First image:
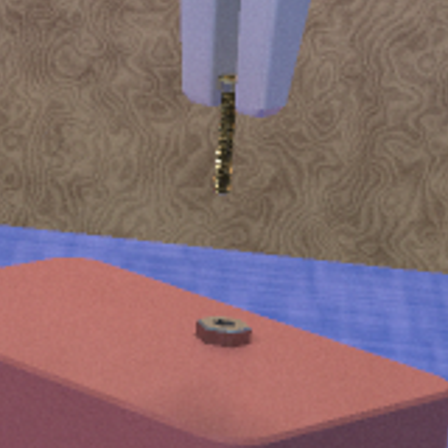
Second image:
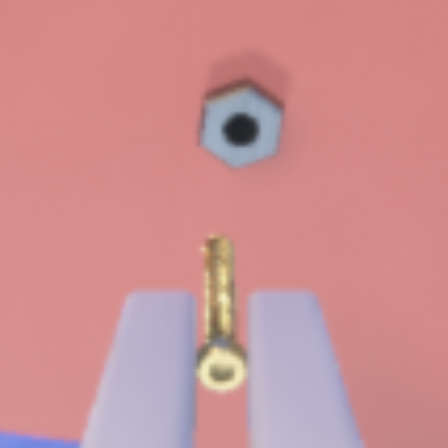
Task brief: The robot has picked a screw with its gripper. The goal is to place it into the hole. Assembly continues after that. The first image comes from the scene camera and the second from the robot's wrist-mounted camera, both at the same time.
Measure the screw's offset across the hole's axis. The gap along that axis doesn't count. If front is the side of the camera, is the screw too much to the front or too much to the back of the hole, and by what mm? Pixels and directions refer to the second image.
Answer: Too much to the back, 2.0 mm.

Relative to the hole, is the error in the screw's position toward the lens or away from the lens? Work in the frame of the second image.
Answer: Away from the lens

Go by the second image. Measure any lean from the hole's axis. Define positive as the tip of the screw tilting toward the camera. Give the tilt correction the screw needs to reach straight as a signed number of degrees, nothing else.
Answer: -5.4

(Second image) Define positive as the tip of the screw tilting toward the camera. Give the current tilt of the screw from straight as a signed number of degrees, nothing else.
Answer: 5.4

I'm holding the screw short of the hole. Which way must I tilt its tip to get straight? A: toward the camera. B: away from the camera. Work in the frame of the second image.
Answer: B

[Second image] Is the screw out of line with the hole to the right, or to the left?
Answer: left
